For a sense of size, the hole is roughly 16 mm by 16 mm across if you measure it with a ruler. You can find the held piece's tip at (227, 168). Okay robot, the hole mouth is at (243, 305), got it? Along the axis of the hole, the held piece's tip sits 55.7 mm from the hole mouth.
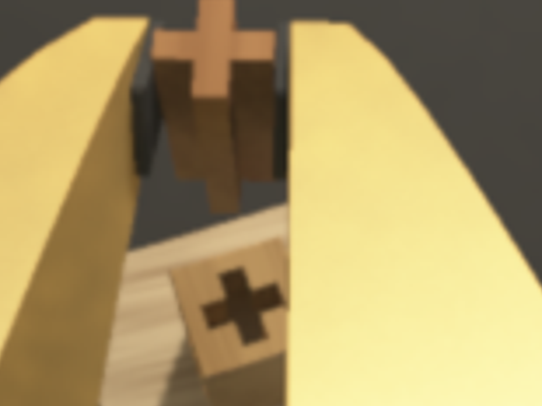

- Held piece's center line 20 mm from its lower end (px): (218, 94)
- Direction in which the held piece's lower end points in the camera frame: [0.00, 0.55, 0.83]
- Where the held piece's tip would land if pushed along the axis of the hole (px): (241, 296)
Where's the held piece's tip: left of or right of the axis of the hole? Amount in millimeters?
0.2 mm left
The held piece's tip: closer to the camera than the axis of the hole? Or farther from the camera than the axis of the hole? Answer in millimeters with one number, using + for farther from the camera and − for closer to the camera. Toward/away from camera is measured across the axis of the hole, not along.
1.9
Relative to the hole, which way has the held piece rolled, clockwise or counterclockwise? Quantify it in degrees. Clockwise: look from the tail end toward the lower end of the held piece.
20 degrees clockwise
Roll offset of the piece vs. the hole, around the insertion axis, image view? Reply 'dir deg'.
cw 20
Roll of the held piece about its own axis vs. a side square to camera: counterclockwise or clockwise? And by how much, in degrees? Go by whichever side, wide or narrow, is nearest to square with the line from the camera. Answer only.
9 degrees clockwise
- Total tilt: 2 degrees
